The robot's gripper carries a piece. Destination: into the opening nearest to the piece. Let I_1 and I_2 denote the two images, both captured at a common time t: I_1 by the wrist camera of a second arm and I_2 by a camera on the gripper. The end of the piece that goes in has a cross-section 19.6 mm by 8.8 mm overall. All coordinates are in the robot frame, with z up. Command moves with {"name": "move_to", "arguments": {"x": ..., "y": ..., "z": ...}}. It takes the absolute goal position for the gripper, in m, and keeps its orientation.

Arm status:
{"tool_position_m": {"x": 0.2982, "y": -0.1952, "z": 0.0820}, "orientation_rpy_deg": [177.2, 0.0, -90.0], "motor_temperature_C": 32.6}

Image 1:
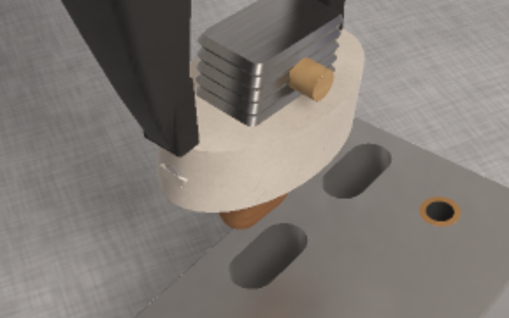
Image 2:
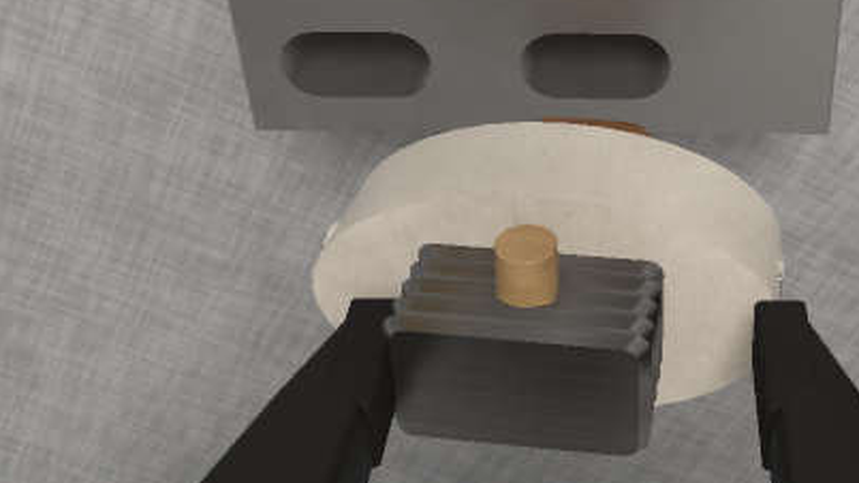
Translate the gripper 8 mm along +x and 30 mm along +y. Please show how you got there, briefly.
Now at {"x": 0.2982, "y": -0.1952, "z": 0.0820}
Move by {"x": 0.0080, "y": 0.0300, "z": 0.0000}
x: 0.2982 + 0.0080 = 0.3062
y: -0.1952 + 0.0300 = -0.1652
z: 0.0820 + 0.0000 = 0.0820
=> {"name": "move_to", "arguments": {"x": 0.3062, "y": -0.1652, "z": 0.0820}}
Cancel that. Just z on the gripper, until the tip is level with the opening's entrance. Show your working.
Now at {"x": 0.2982, "y": -0.1952, "z": 0.0820}
Move by {"x": 0.0000, "y": 0.0000, "z": -0.0145}
x: 0.2982 + 0.0000 = 0.2982
y: -0.1952 + 0.0000 = -0.1952
z: 0.0820 - 0.0145 = 0.0675
=> {"name": "move_to", "arguments": {"x": 0.2982, "y": -0.1952, "z": 0.0675}}
